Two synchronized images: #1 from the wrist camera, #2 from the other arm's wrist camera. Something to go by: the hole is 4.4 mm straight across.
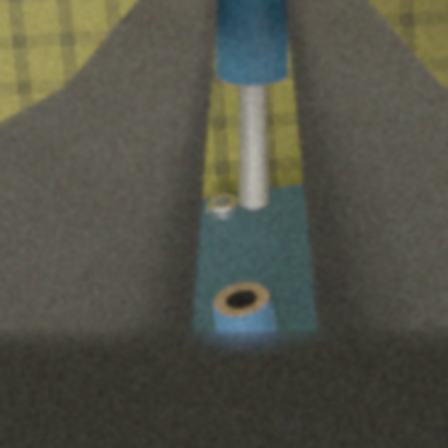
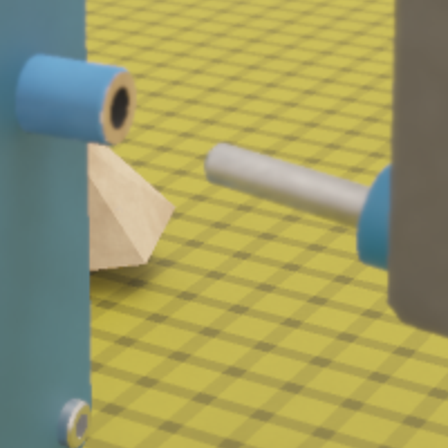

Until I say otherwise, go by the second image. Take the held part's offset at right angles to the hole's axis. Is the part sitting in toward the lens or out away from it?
in

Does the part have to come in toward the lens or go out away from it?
out

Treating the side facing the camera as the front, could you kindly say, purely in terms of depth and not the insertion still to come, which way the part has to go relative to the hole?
Toward the back

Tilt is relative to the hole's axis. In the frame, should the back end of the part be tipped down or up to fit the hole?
up

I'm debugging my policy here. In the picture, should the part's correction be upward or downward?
Upward

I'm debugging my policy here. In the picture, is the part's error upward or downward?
Downward

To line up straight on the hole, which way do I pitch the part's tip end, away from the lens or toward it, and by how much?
Toward the lens, 6°

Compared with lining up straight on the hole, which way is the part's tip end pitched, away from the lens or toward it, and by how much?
Away from the lens, 6°

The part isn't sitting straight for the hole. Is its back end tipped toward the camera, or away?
Toward
